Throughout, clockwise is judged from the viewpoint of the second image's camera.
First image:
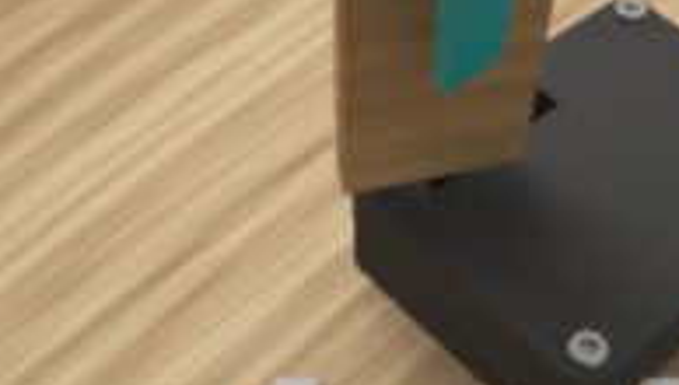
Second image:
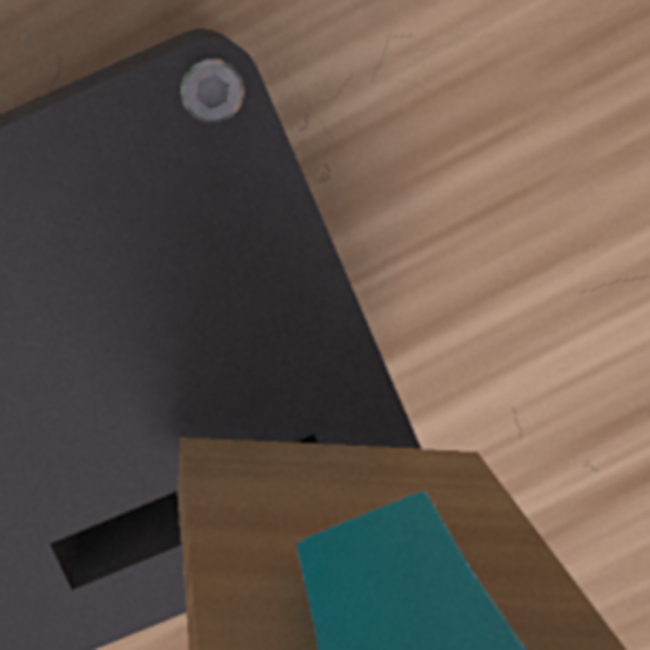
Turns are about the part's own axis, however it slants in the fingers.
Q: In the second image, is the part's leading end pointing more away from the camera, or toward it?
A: away
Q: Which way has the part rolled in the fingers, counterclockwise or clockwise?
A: clockwise
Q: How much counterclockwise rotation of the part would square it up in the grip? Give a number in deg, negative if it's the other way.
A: 27
